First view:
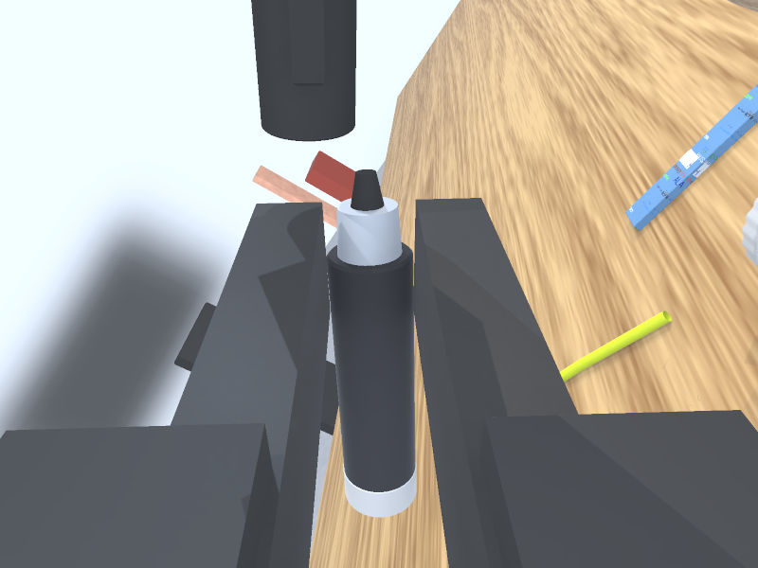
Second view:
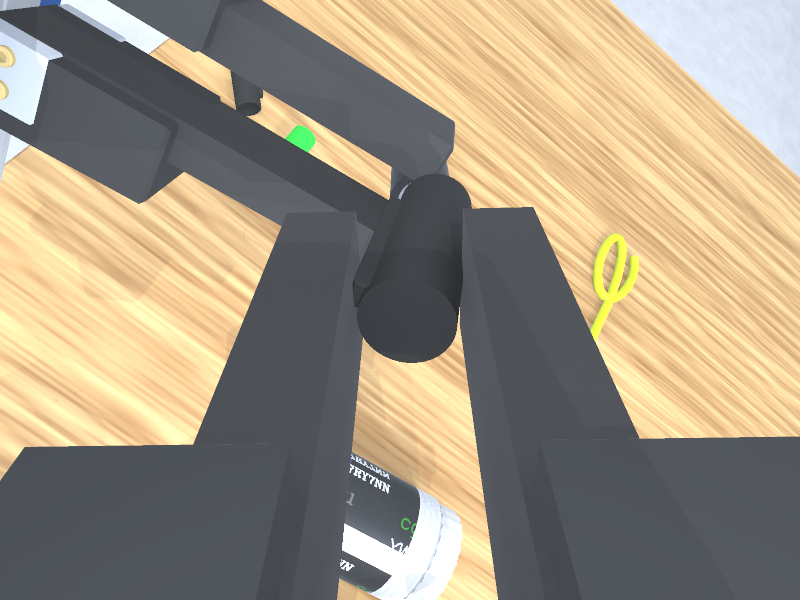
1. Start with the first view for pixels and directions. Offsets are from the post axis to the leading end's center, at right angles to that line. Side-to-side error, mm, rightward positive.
-9.3 mm
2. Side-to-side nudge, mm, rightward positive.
9.3 mm
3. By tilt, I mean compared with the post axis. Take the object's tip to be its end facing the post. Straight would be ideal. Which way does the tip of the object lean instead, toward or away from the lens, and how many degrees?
Away from the lens, 8°
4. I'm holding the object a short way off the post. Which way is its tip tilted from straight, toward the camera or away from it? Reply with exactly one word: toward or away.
away
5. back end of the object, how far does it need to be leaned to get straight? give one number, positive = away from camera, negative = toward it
+8°
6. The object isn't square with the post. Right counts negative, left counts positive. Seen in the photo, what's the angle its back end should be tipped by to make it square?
4°
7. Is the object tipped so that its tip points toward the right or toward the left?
Its tip points toward the left.
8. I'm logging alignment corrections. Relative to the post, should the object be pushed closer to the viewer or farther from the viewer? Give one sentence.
It should be pushed farther from the viewer.
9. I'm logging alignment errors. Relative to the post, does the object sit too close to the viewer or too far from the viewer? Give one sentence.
It sits too close to the viewer.
